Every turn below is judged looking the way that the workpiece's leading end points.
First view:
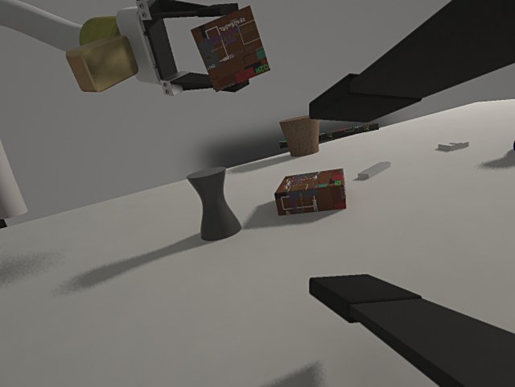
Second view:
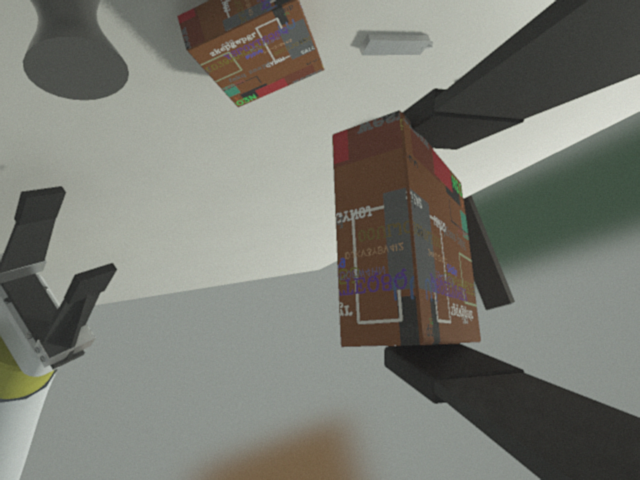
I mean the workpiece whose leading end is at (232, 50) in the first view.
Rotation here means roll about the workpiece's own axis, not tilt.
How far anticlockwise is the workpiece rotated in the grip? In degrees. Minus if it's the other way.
-11

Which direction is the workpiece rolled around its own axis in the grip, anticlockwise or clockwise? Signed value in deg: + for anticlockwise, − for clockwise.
-11
